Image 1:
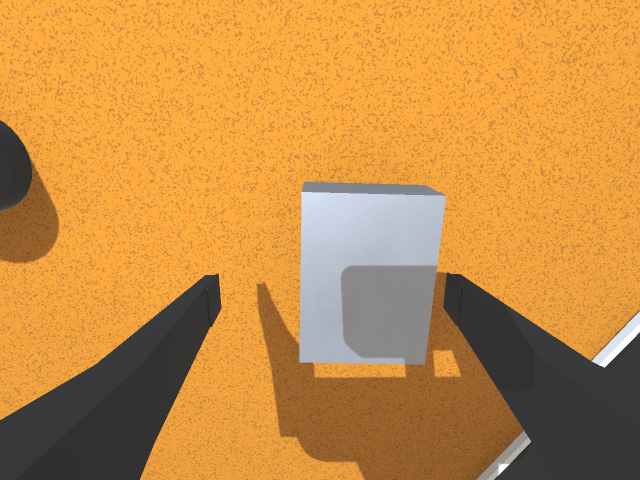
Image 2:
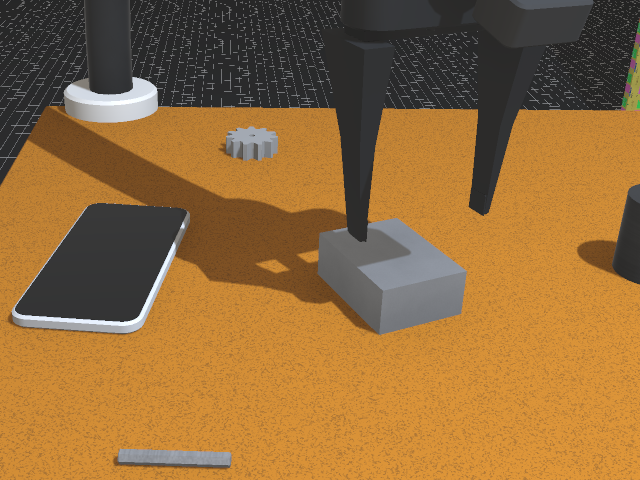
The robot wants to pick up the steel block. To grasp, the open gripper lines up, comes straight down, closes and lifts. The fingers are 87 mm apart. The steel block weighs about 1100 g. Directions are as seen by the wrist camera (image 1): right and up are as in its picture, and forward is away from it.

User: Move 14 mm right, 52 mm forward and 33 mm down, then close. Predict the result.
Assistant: It swings in the fingers, since they grip too far from its center of mass.
